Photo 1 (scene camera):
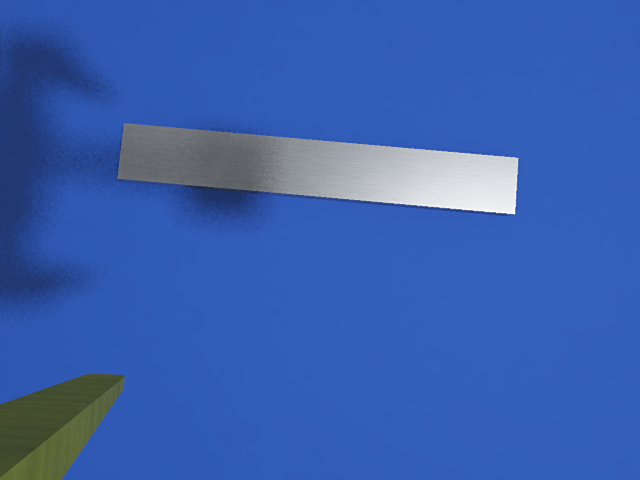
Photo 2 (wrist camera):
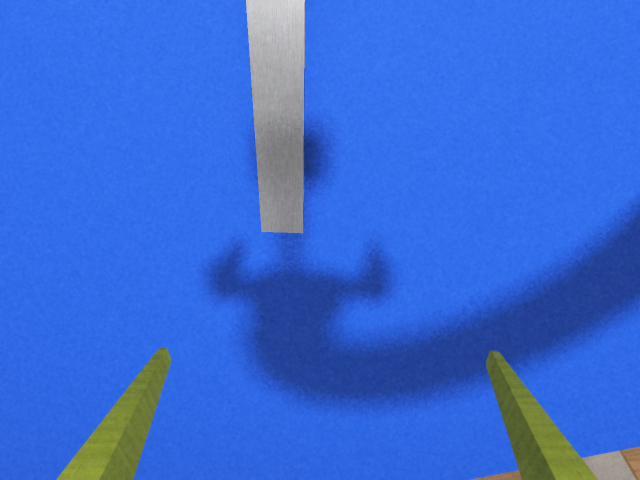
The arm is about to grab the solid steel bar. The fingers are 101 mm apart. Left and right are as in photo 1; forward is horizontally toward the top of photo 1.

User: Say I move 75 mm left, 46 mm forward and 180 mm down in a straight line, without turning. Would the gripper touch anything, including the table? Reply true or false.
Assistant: false
